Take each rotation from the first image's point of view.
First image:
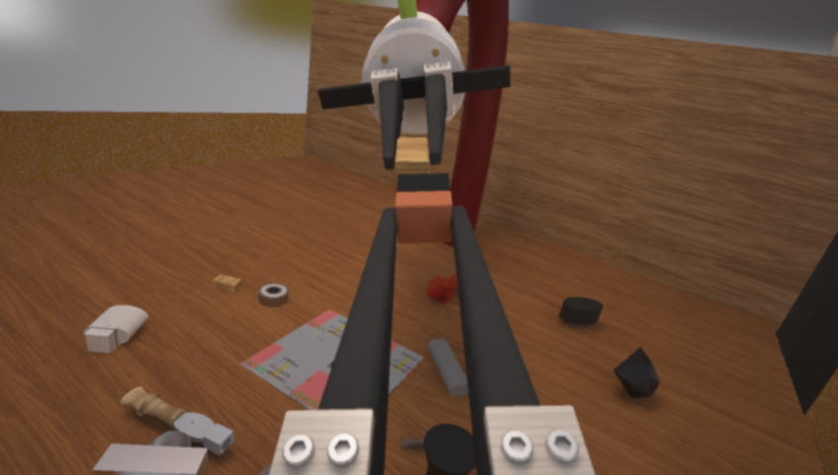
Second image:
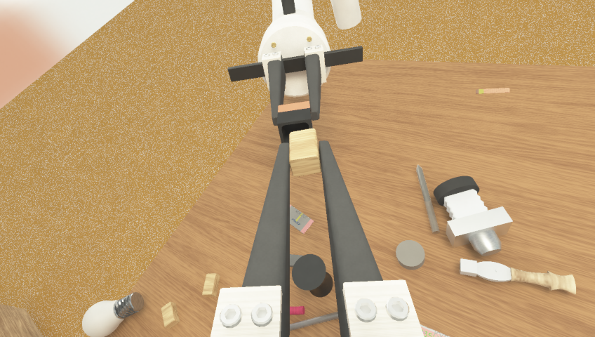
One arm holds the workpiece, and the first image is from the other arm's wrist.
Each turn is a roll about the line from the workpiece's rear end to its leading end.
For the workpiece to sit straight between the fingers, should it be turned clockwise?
No

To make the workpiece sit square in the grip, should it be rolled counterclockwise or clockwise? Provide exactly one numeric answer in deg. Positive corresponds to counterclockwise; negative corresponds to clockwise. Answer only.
8

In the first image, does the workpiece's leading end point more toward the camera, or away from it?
Toward
